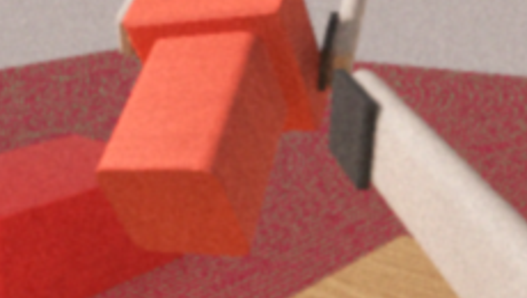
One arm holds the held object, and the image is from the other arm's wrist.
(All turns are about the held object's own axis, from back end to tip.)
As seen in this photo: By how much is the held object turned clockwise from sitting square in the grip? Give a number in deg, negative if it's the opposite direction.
-17
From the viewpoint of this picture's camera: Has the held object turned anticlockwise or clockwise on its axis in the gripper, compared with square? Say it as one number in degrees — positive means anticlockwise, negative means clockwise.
17
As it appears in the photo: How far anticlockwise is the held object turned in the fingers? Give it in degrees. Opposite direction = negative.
17
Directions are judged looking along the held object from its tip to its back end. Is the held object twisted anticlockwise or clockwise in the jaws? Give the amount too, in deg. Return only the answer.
17 degrees anticlockwise
